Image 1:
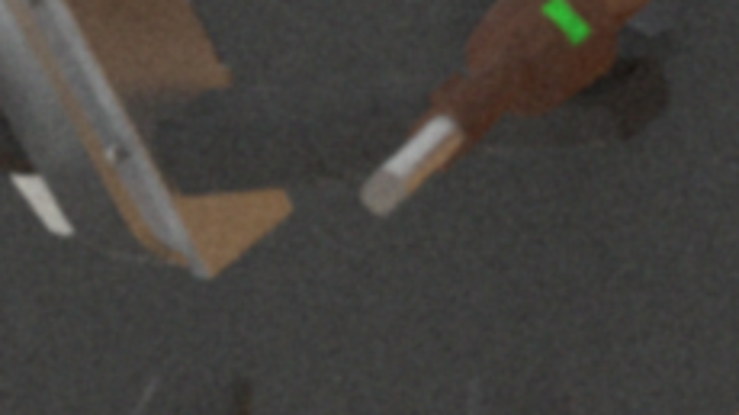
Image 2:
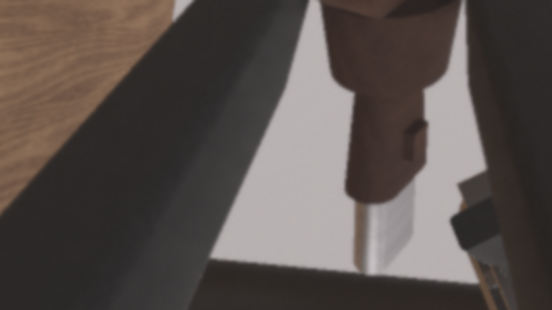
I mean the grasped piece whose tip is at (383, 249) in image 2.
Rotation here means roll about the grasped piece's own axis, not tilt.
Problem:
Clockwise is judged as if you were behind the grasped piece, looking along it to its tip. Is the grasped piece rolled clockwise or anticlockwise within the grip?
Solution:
Clockwise
